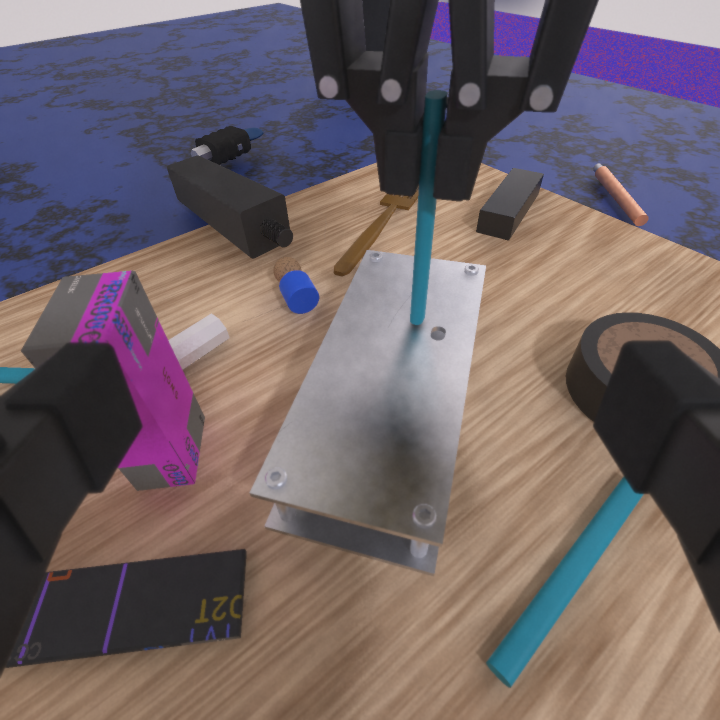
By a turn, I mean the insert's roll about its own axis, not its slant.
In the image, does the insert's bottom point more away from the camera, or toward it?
Away
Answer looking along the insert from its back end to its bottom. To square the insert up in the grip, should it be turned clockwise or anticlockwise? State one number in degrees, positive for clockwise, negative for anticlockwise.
-7
